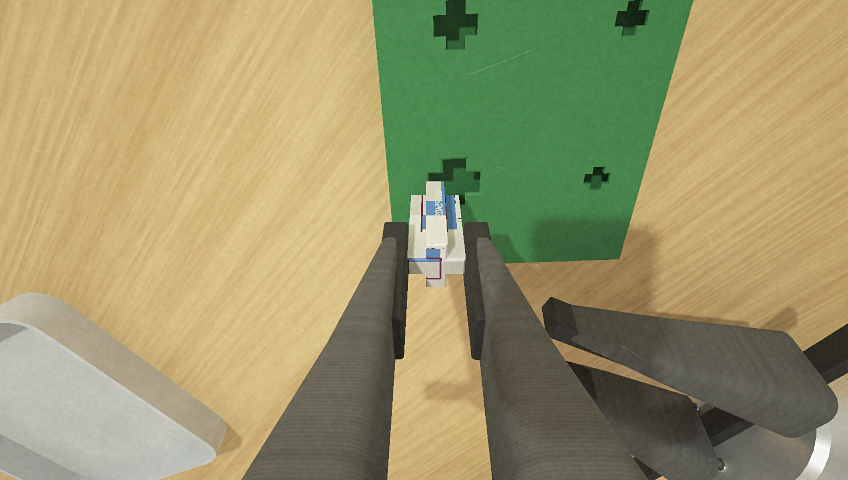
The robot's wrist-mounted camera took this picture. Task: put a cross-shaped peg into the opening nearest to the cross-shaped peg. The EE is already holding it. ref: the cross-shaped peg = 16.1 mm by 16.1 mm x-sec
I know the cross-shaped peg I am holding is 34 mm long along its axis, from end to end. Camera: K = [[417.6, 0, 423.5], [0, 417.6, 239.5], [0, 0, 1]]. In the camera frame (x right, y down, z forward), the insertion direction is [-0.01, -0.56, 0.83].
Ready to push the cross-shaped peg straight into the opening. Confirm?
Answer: No. Tilt the cross-shaped peg's tail end 3° nearer to the camera, pivoting on its tip. Move the cross-shaped peg 7.6 mm to the right and 1.9 mm nearer to the camera. Then push it straight in.
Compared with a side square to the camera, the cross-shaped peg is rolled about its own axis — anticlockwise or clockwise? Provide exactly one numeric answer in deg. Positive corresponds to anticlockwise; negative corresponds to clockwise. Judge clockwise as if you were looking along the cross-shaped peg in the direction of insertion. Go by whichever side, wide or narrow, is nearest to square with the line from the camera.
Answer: -2
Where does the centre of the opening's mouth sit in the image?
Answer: [454, 184]
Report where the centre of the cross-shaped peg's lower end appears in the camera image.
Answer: [434, 201]
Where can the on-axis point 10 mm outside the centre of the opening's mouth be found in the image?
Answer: [456, 197]
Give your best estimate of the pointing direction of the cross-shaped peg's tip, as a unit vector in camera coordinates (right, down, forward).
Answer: [0.01, -0.60, 0.80]
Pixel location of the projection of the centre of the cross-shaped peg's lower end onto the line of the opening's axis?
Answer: [456, 194]
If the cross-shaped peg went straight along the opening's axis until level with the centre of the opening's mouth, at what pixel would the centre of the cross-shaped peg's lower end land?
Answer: [434, 191]
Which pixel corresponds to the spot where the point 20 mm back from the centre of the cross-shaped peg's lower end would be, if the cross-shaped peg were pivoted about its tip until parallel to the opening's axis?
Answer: [437, 233]
